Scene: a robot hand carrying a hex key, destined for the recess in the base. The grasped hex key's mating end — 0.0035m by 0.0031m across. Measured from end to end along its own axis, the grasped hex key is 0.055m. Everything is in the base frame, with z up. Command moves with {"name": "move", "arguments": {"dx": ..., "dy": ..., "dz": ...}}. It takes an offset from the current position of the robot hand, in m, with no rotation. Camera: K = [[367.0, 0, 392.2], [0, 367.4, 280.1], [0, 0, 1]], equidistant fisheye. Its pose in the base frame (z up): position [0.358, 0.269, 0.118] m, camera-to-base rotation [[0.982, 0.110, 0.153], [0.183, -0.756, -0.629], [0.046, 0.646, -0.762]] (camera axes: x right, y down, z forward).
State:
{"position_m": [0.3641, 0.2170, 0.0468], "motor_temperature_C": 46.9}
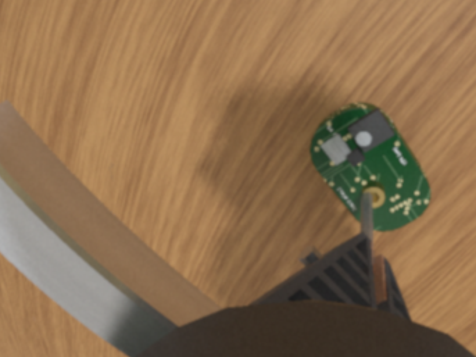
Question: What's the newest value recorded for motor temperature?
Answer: 46.9 C
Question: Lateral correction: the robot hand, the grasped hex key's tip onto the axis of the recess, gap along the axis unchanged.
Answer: {"name": "move", "arguments": {"dx": 0.0022, "dy": -0.0003, "dz": 0.0000}}
